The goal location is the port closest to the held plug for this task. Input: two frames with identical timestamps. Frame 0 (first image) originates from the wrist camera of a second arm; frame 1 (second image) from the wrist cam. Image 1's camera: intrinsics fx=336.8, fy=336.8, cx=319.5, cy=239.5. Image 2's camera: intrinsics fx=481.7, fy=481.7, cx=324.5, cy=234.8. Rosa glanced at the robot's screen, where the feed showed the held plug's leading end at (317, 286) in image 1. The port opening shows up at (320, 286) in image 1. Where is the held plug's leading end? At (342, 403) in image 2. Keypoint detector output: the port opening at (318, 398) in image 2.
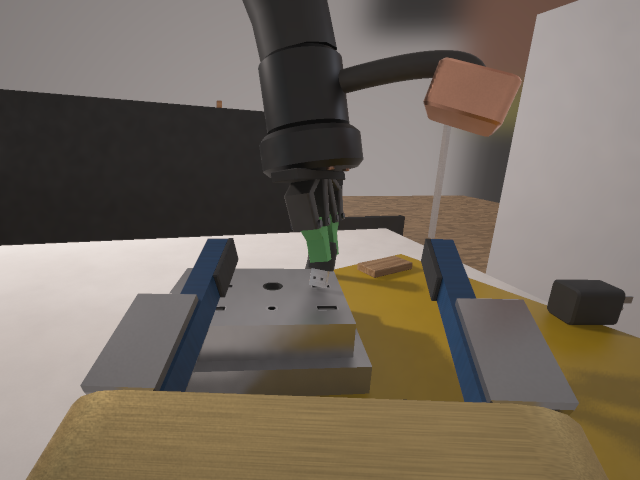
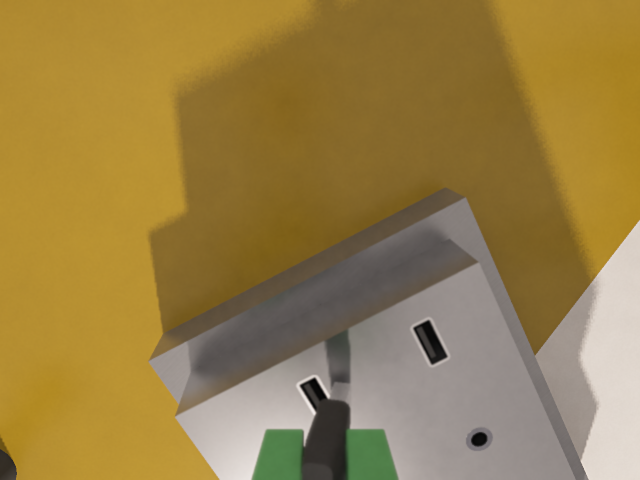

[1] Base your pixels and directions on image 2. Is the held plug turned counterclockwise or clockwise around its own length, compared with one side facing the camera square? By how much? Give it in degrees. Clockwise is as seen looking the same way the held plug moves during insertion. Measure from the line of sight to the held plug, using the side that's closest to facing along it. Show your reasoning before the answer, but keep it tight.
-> Across its tip, its midline runs from (334, 402) to (351, 404)
Square to the camera, that would run from (334, 400) to (351, 406)
So it's rolled about 13° counterclockwise
=> Counterclockwise, 13°
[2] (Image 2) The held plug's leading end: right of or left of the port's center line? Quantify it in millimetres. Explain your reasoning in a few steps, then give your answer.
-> Tip at (342, 403), port at (318, 398)
Gap along the axis ≈ 2.4 mm
Pushed straight in, it lands at (341, 397)
Its miss has a component of 23.5 px right
Scale that way ≈ 3.85 px/mm
Offset = 23.5 / 3.85 = 6.1 mm
=> Right, 6.1 mm
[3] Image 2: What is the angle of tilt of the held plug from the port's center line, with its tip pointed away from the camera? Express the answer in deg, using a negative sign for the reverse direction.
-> 3
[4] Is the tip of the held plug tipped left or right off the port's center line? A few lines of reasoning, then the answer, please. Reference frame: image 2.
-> Tip at (342, 403)
20 mm back along its center line: (328, 456)
If it were straight, that would be at (353, 458)
The difference has a component of 24.8 px left
At about 4.64 px/mm, that's 24.8 / 4.64 = 5.3 mm
Its rear end leans asin(5.3 / 20) = 15° that way, so its tip points right
=> Right
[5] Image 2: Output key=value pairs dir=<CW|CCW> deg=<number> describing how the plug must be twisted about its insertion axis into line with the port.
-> dir=CCW deg=28
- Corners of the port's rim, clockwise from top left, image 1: (311, 284), (329, 284), (330, 287), (312, 287)
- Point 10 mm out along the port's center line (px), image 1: (321, 273)
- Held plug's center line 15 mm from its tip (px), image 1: (321, 264)
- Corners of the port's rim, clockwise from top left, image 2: (298, 384), (315, 376), (337, 412), (320, 420)
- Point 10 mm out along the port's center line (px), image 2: (320, 423)
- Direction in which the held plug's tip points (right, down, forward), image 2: [0.19, -0.24, 0.95]
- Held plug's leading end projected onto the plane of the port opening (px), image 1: (317, 289)
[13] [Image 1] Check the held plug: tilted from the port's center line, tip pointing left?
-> Yes
